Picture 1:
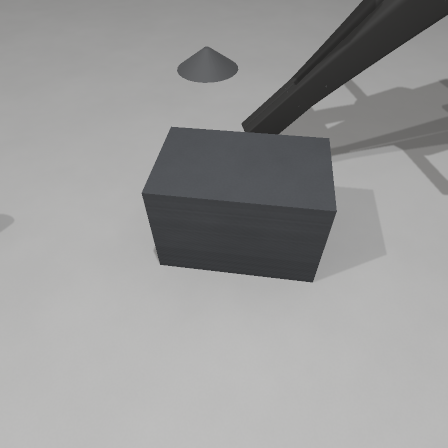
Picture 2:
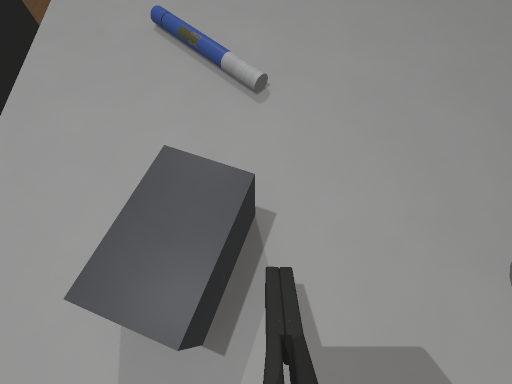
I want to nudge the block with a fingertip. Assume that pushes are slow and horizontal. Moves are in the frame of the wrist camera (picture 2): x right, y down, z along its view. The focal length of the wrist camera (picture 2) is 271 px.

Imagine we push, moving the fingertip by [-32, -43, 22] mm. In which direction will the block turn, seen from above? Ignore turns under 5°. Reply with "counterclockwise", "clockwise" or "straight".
counterclockwise
